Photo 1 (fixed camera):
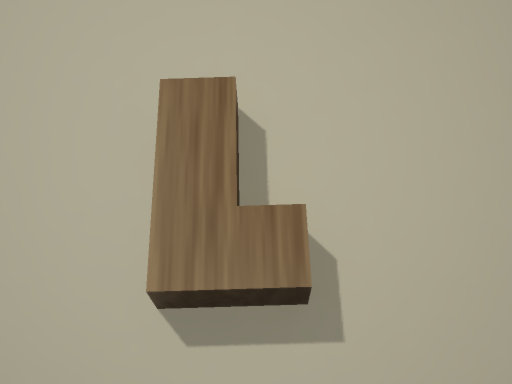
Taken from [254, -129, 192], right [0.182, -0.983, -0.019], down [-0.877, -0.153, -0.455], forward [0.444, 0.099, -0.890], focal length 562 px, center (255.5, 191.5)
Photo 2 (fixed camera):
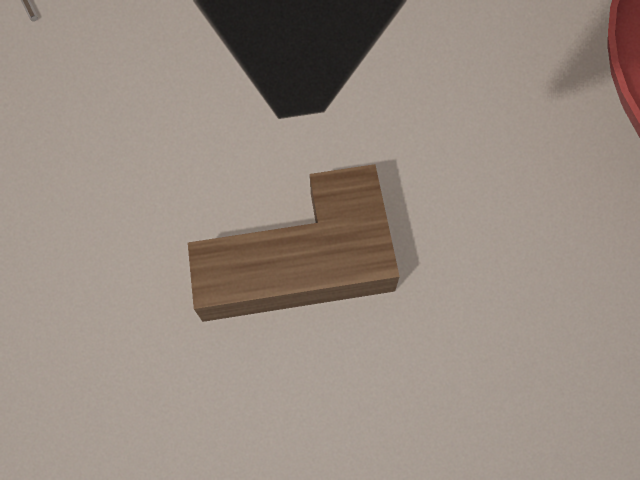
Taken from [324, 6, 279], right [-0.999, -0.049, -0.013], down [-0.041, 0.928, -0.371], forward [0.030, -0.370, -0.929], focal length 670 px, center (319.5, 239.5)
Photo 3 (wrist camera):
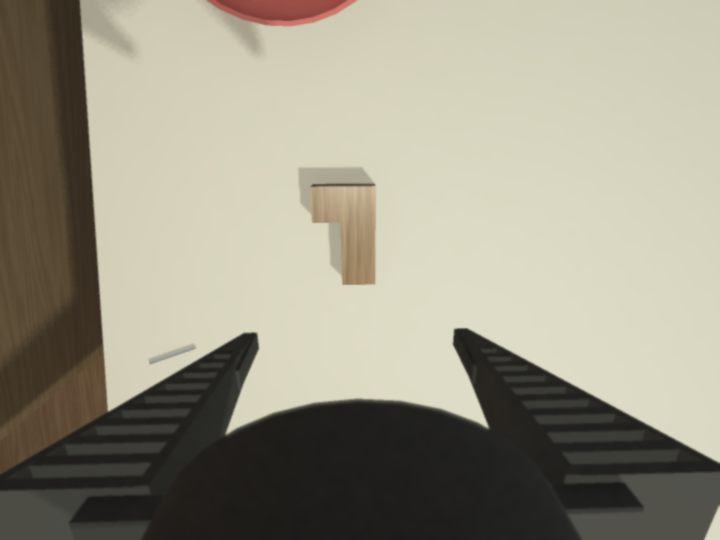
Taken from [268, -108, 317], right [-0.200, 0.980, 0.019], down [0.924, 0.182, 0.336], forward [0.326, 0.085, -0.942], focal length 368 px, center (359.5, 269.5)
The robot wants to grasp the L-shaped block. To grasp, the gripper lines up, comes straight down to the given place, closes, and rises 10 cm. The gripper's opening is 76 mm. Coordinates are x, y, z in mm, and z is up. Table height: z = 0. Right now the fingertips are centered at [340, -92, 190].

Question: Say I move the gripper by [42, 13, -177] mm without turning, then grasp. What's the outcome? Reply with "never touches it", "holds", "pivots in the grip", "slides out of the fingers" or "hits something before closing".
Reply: holds

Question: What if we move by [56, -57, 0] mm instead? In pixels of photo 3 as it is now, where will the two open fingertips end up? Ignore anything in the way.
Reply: [110, 430] and [289, 426]

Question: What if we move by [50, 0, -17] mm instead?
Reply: [256, 411] and [415, 407]

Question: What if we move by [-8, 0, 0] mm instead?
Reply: [260, 323] and [458, 319]

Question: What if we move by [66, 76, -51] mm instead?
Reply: [394, 412] and [521, 409]
